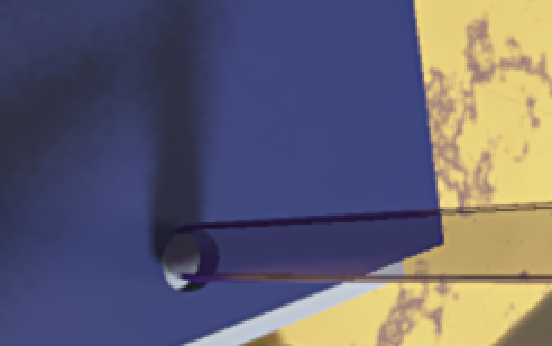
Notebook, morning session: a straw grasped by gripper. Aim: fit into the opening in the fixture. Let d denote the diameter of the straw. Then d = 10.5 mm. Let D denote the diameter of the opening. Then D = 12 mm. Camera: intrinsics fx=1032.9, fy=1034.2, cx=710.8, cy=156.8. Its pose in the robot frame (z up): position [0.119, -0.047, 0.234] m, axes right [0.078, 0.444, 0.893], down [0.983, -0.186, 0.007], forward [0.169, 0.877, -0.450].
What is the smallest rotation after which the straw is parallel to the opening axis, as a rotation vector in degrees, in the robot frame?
[-9, 6, 0]

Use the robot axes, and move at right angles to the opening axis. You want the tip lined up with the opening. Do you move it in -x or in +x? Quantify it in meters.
+x, 0.0029 m

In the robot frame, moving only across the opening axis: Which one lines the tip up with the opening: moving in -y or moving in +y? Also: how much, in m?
+y, 0.0039 m

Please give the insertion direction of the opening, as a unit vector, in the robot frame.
[0.00, 0.00, -1.00]

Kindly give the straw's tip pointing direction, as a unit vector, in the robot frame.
[0.11, 0.16, -0.98]

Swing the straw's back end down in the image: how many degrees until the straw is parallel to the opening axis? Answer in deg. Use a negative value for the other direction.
3

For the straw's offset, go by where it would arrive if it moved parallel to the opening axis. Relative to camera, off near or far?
Near

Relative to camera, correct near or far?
Far

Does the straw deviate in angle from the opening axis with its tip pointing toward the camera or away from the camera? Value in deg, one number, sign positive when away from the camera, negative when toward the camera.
11
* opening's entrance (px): (191, 260)
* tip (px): (193, 252)
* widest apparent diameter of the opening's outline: 64 px
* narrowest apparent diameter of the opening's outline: 55 px
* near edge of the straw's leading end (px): (163, 250)
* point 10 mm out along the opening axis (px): (227, 262)
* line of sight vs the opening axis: 37°
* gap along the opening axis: 0.0063 m
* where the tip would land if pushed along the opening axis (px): (170, 250)
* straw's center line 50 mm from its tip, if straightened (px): (401, 267)
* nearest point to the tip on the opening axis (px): (214, 261)
